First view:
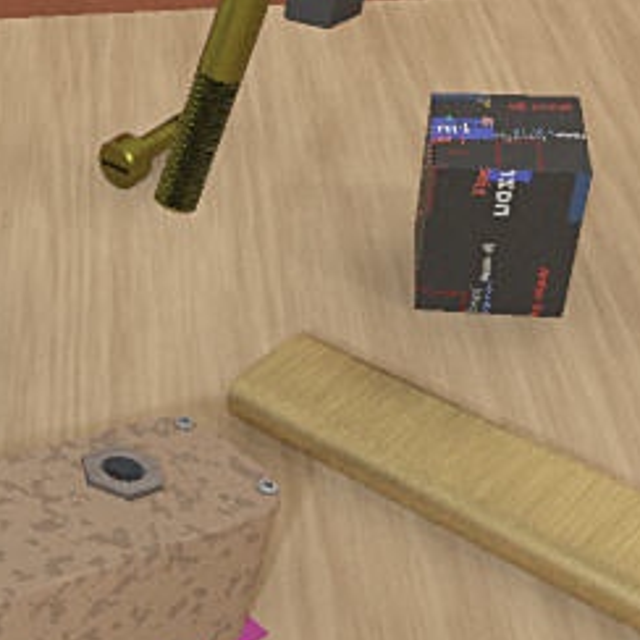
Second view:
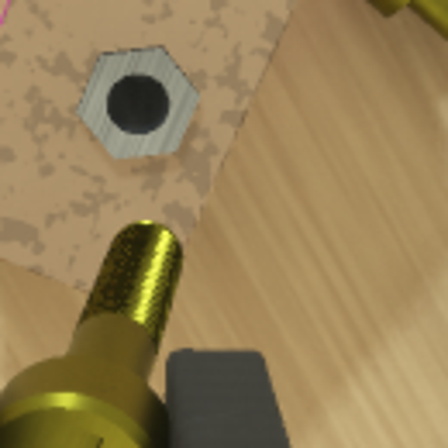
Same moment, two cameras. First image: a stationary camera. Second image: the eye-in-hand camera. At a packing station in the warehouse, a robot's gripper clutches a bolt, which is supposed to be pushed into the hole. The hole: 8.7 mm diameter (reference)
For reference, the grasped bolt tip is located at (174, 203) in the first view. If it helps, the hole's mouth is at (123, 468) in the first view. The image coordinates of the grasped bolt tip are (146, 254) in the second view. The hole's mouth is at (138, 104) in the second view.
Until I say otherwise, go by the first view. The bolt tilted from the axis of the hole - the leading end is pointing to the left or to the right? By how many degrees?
left, 6.2°

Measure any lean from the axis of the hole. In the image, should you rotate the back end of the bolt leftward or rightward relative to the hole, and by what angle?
Leftward, 6.2°

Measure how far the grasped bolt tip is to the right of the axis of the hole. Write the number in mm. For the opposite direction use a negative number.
-1.4

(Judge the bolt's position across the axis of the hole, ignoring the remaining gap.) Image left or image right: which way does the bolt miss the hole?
Image left

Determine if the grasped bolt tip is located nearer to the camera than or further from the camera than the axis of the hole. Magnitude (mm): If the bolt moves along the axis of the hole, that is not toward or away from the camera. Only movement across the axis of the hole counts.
further, 1.4 mm

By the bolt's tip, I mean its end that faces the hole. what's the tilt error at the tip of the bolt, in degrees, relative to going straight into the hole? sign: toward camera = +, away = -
-2.3°

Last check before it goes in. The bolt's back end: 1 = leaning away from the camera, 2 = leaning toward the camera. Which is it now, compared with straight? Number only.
2
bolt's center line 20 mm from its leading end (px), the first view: (211, 97)
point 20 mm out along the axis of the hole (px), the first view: (143, 379)
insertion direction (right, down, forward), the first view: [-0.14, 0.84, 0.52]
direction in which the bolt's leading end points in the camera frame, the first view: [-0.23, 0.79, 0.56]
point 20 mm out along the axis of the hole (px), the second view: (135, 148)
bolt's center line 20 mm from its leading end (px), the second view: (119, 332)
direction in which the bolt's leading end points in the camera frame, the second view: [0.13, -0.33, 0.93]
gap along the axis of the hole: 54.6 mm
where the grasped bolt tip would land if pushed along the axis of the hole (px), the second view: (151, 109)
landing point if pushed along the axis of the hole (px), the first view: (116, 463)
